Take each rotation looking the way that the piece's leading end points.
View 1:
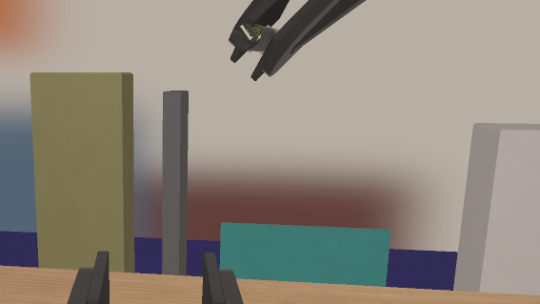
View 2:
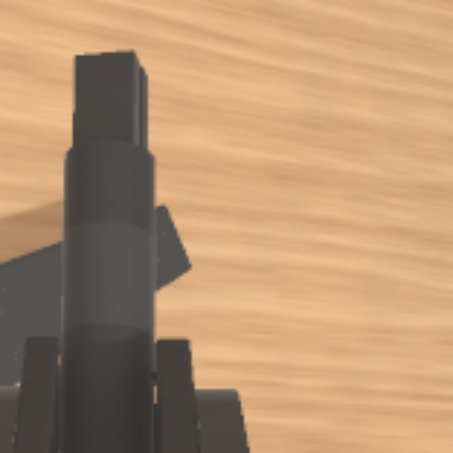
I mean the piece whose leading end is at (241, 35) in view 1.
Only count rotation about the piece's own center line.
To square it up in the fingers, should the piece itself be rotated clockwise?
yes
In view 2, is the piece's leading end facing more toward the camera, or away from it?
away
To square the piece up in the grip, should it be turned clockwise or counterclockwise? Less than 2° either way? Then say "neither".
clockwise
